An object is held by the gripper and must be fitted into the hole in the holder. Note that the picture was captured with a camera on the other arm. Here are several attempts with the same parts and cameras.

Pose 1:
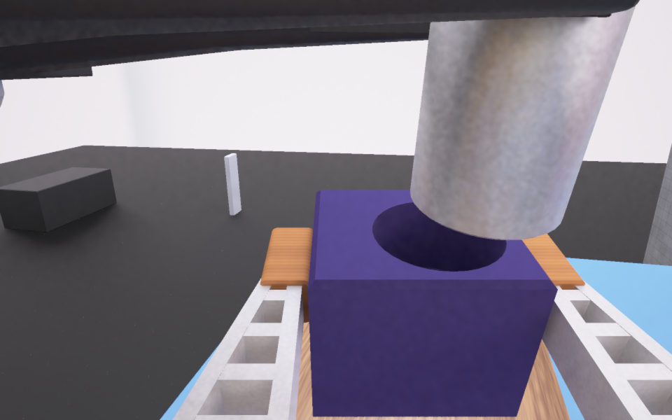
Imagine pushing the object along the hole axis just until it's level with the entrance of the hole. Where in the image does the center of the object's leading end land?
(467, 282)
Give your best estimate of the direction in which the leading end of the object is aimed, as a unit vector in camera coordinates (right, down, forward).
[-0.02, 0.86, 0.50]

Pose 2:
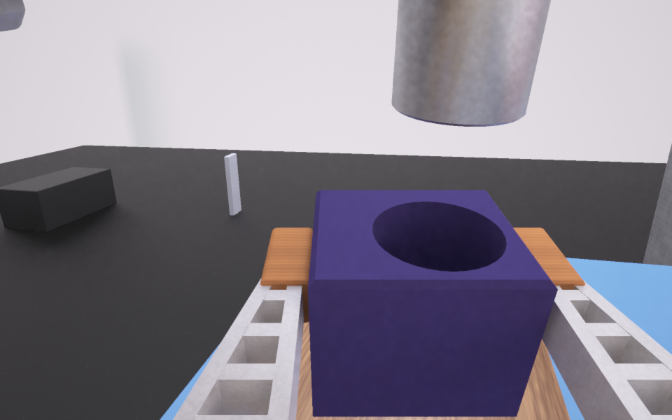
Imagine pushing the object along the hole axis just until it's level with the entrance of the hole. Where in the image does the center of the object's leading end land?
(438, 236)
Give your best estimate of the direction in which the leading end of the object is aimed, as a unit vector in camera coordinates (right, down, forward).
[0.00, 0.88, 0.48]

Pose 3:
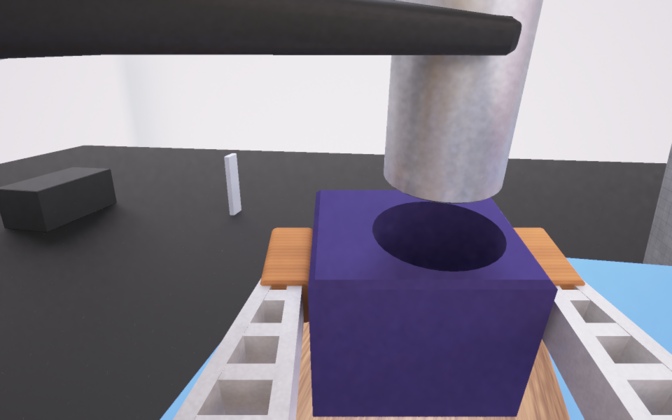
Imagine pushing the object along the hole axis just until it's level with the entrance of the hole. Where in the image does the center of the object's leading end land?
(433, 231)
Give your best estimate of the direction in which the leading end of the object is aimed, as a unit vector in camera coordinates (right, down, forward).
[0.00, 0.87, 0.49]

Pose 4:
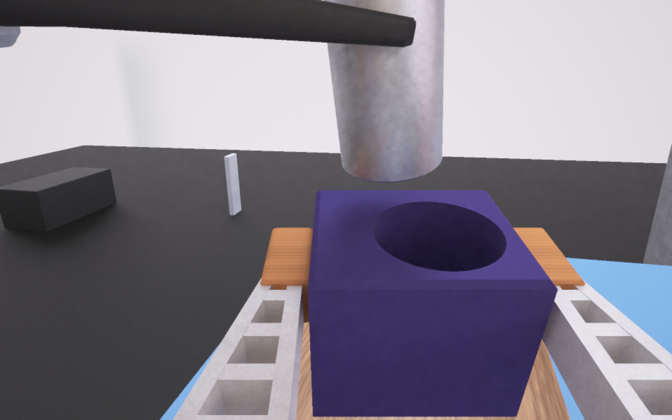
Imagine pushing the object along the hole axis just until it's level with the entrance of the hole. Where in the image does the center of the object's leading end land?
(388, 200)
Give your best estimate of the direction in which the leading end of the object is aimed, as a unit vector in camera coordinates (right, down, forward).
[0.12, 0.85, 0.52]

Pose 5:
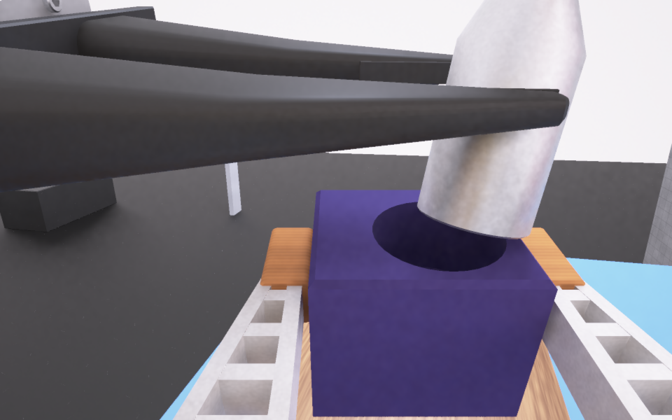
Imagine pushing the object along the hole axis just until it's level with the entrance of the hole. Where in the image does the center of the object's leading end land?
(468, 233)
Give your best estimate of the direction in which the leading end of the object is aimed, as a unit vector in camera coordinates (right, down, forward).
[-0.18, 0.95, 0.25]

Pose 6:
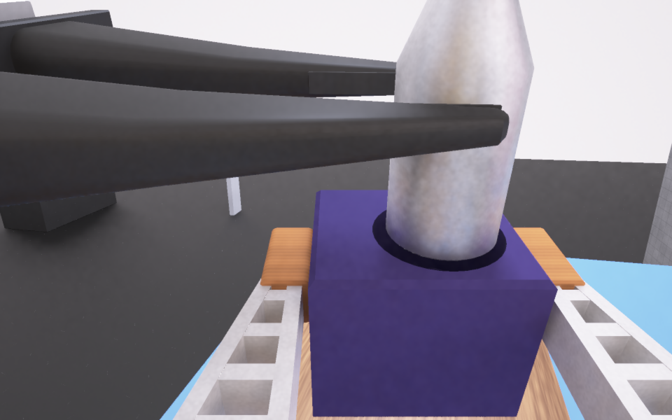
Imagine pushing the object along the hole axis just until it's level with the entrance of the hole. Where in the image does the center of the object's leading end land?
(439, 231)
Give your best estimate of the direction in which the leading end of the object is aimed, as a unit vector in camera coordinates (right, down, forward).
[0.00, 0.88, 0.48]
